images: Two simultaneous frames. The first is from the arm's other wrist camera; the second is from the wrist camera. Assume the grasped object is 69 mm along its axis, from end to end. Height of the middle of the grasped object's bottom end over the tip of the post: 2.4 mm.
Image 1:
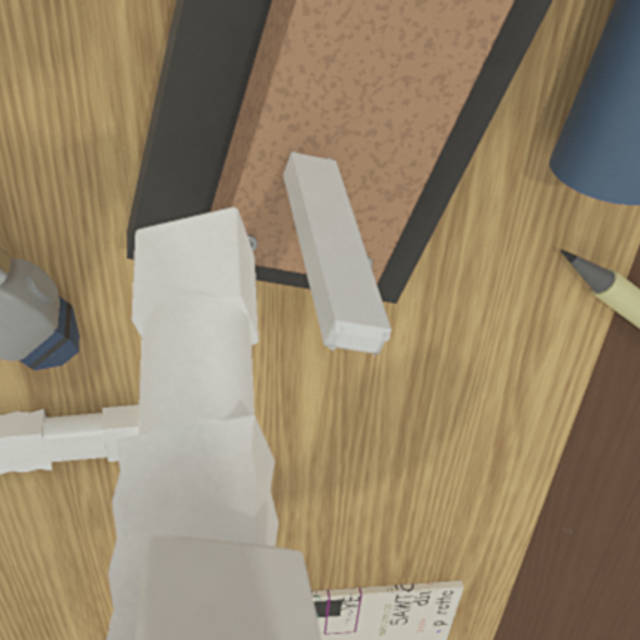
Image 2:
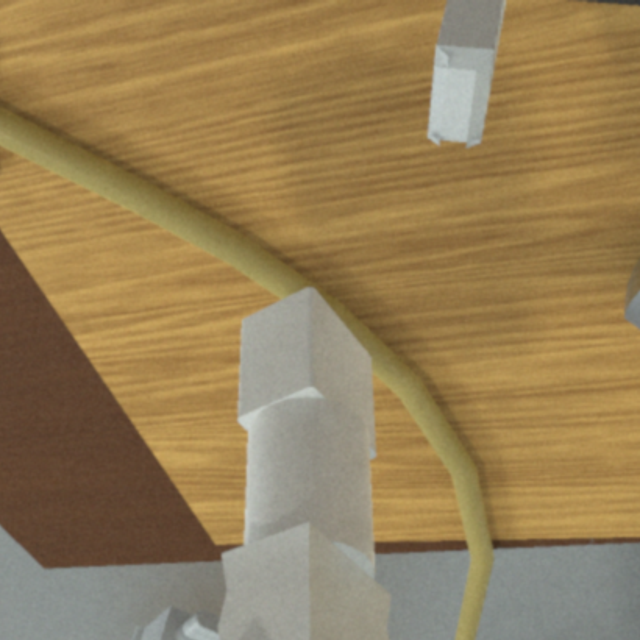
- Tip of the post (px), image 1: [359, 342]
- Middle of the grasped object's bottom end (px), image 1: [195, 243]
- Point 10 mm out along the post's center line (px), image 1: [371, 387]
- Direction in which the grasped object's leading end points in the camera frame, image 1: [0.01, -0.85, 0.52]
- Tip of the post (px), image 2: [457, 104]
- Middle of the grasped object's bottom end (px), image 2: [308, 338]
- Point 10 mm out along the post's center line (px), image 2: [443, 173]
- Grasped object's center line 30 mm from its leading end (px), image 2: [309, 553]
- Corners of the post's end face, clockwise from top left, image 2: [436, 56], [489, 60], [476, 149], [428, 144]
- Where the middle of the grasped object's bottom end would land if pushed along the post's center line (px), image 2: [312, 324]
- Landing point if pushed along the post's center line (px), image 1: [194, 233]
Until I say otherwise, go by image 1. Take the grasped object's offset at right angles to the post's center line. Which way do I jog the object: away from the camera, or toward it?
away
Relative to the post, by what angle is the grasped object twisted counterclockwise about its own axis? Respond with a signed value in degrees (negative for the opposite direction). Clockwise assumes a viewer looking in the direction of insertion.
31
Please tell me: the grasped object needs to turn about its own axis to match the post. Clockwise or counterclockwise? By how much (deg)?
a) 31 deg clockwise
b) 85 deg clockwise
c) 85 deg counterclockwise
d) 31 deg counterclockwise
a
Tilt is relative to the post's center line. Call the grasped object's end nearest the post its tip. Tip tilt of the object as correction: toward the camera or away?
As correction, the tip should be tilted 10° away from the camera.
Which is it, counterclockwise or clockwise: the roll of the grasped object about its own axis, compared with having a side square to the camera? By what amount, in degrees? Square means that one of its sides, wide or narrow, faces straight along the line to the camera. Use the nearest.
Counterclockwise, 17 deg
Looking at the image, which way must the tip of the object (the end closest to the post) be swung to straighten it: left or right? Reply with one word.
left
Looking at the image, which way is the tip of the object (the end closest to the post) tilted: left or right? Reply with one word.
right
